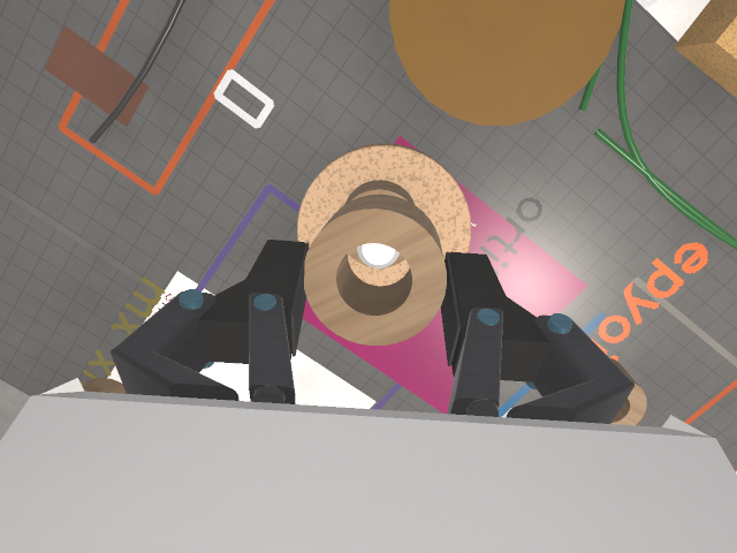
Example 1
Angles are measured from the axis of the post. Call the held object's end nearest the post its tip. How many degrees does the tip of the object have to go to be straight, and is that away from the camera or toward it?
3°, toward the camera
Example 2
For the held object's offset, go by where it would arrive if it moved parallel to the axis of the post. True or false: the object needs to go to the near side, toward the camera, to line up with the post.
False
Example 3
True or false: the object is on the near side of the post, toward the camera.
True
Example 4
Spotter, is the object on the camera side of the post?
Yes
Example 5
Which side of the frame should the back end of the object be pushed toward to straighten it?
Right
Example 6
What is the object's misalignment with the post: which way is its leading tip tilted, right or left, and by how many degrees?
Right, 3 degrees
